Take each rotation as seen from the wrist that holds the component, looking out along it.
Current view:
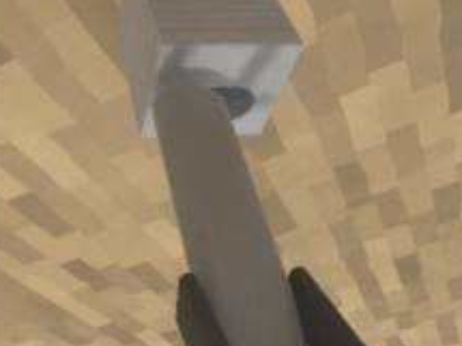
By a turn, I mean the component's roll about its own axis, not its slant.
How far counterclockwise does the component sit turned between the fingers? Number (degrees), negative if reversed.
0.0
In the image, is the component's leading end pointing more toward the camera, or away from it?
away
